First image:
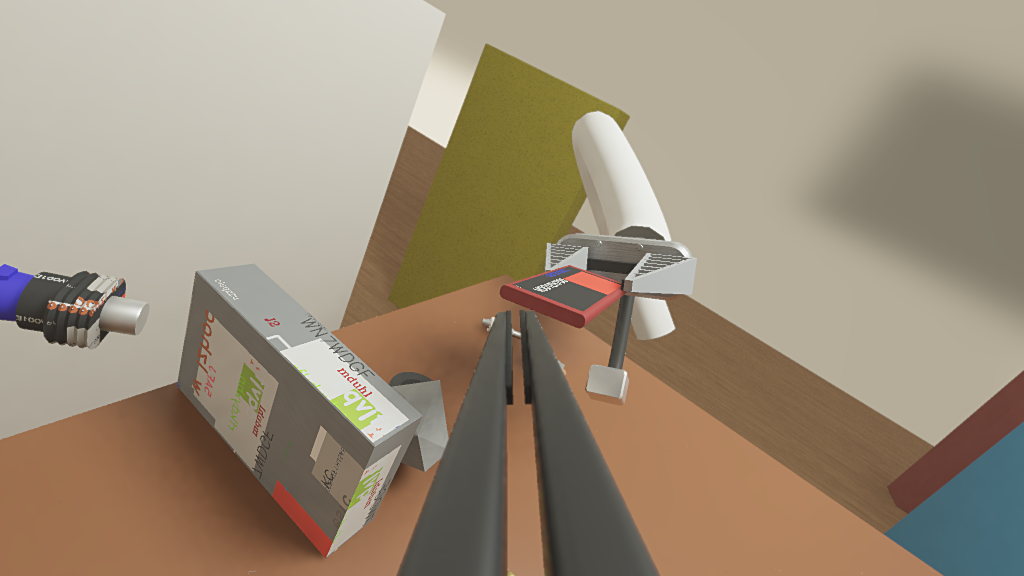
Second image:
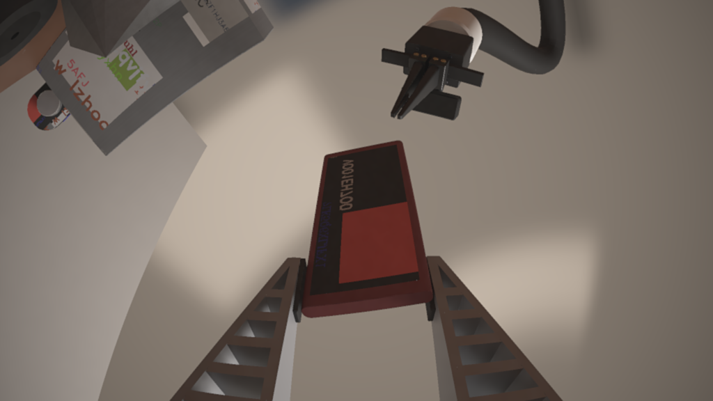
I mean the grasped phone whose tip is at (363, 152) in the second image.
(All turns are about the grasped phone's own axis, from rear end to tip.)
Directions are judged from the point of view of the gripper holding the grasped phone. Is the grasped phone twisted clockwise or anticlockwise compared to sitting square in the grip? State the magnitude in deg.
anticlockwise, 12°
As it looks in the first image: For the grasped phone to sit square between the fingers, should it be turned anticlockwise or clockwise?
anticlockwise
